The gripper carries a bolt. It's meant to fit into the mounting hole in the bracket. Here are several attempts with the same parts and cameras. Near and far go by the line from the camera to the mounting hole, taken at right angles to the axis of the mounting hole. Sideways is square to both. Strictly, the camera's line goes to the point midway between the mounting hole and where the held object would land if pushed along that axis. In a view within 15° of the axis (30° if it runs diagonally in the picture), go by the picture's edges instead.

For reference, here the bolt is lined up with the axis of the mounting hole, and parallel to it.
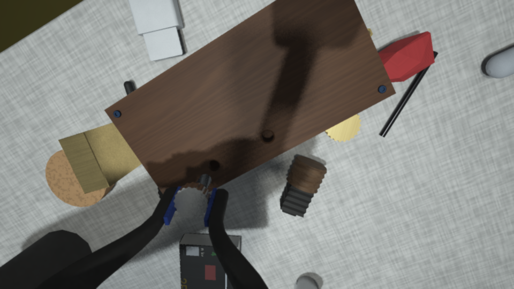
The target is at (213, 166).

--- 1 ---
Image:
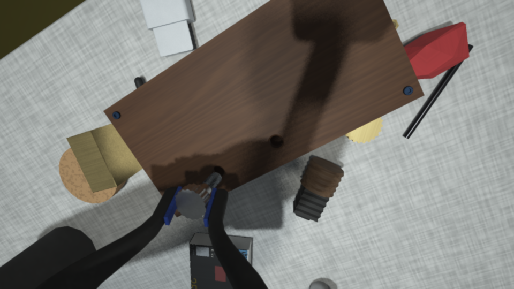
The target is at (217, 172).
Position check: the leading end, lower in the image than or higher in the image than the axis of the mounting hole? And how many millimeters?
Higher, 0.8 mm
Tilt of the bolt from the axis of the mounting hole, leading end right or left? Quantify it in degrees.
Right, 9°
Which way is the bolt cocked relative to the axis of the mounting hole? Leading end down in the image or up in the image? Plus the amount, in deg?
Up, 3°
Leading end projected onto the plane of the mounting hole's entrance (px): (220, 171)

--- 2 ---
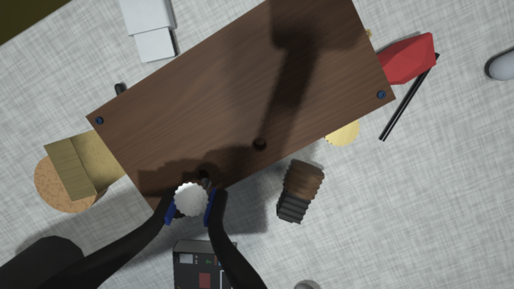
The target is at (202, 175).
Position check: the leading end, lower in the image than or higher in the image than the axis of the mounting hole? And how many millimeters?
Lower, 0.2 mm
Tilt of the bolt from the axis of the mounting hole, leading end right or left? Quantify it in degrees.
0°
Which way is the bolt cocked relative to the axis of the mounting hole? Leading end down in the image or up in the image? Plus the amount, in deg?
Down, 8°
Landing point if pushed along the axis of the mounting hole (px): (209, 176)

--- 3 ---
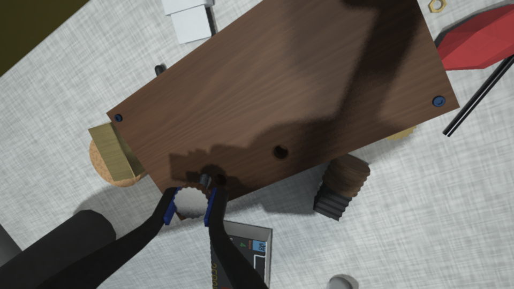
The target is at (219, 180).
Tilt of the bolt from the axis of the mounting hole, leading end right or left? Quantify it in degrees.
Left, 5°
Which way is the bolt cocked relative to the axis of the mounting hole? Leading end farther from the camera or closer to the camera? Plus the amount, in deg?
Farther, 12°
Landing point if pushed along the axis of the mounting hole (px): (206, 178)

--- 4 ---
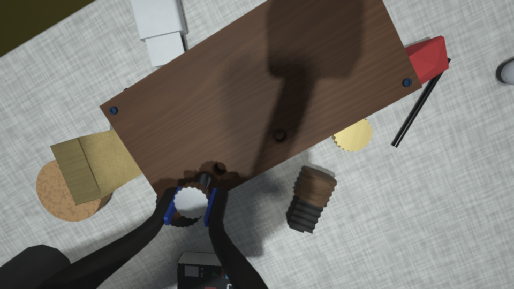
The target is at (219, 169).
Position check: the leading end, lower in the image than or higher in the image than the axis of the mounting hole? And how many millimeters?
Lower, 4.1 mm
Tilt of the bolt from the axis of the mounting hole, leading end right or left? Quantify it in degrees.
Left, 1°
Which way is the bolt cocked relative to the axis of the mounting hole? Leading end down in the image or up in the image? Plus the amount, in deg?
Up, 4°
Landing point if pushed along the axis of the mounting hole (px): (206, 177)

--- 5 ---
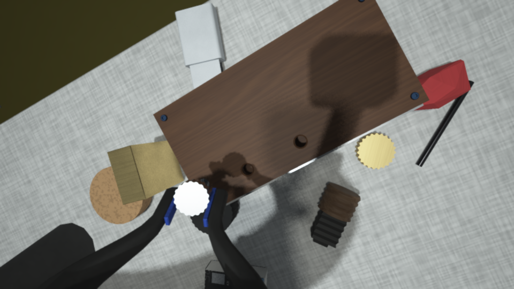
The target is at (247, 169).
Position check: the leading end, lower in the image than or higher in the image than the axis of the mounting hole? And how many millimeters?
Lower, 3.0 mm
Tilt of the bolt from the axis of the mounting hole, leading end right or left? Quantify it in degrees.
Left, 10°
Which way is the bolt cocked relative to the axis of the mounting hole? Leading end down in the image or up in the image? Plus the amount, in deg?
Up, 1°
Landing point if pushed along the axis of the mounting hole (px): (219, 174)
